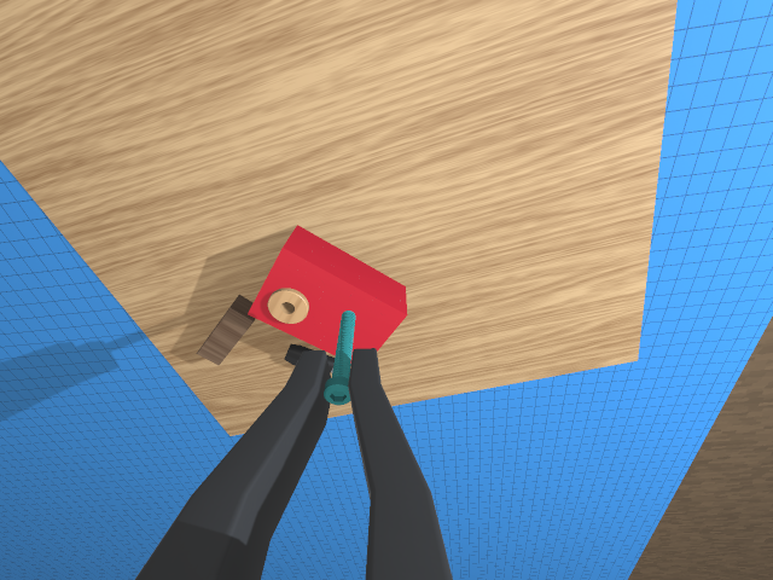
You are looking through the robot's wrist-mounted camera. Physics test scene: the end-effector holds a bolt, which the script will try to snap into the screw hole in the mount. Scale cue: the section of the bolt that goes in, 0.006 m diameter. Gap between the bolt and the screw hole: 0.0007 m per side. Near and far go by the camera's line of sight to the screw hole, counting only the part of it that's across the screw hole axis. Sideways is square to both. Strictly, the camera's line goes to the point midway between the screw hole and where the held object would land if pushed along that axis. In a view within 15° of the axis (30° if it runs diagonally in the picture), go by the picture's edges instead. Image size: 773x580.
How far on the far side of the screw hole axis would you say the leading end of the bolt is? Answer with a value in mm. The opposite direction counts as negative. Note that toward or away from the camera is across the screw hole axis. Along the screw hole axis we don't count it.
-26.4
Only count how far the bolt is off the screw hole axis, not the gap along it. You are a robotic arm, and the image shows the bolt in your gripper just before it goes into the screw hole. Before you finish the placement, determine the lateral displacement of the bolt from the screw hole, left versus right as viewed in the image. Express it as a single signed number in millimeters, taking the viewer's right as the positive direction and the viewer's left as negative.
+27.3 mm
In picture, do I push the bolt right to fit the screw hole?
No
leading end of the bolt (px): (348, 315)
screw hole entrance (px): (287, 308)
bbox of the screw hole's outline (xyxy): [280, 302, 294, 314]
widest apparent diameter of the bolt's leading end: 14 px
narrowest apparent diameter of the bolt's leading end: 11 px
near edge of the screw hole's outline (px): (289, 302)
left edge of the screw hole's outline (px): (280, 306)
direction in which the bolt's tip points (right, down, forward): [-0.02, -0.52, 0.85]
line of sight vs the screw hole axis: 38°
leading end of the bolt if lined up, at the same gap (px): (271, 342)
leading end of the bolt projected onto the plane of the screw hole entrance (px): (354, 283)
